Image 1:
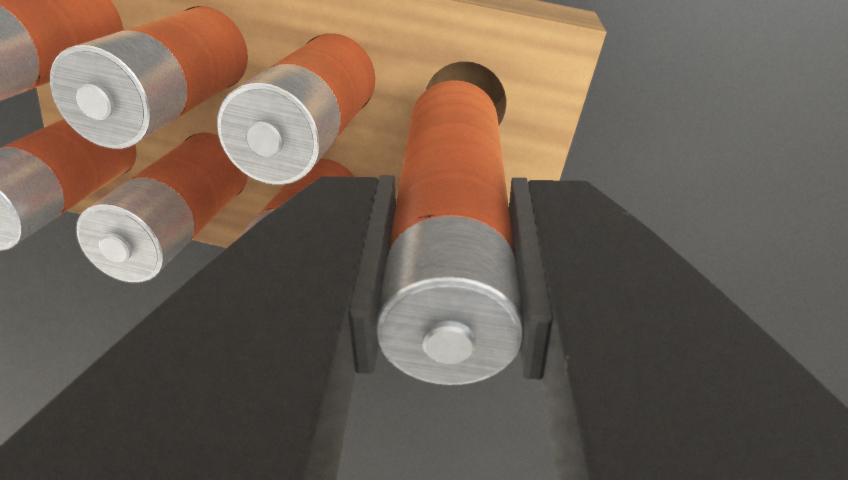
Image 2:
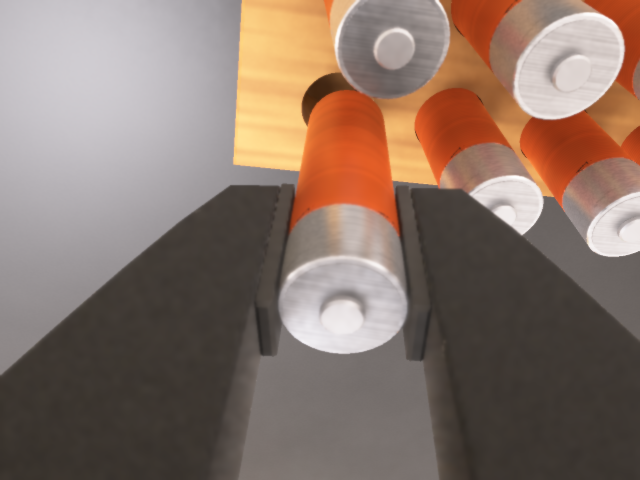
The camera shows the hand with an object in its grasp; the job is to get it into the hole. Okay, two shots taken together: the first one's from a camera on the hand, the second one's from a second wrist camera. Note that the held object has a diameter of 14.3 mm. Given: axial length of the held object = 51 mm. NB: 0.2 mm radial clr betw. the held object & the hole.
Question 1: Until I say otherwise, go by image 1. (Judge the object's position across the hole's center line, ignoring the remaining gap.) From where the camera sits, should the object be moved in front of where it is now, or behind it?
in front

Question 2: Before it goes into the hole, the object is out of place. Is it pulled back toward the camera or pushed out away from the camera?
Pushed out

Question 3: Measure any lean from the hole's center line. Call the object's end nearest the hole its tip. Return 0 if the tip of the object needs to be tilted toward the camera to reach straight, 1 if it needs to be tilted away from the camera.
1

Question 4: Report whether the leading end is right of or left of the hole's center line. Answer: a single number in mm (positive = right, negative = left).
-0.7

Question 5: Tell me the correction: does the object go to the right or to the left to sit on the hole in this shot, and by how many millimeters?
To the right, 0.7 millimeters

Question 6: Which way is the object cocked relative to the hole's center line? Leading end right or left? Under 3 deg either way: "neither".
left

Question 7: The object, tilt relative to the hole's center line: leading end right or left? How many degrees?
left, 7 deg

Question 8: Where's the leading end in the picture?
(454, 121)

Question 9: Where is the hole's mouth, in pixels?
(464, 103)

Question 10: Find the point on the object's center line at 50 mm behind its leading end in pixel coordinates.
(449, 338)

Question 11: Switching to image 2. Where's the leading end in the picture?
(346, 126)

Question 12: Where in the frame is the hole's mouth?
(337, 107)

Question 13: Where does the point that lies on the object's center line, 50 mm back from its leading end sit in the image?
(342, 310)

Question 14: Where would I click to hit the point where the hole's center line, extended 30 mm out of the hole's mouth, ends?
(353, 194)

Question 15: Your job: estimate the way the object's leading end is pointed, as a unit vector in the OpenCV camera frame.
[0.05, -0.58, 0.81]

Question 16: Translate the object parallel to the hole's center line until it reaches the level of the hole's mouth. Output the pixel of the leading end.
(342, 105)

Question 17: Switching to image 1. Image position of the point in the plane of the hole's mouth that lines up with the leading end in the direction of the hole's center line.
(459, 105)

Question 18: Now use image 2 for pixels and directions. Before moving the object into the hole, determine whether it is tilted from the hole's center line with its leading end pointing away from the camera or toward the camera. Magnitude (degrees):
away, 6 deg

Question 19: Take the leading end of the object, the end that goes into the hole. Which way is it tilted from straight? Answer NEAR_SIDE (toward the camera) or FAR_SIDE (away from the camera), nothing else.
FAR_SIDE
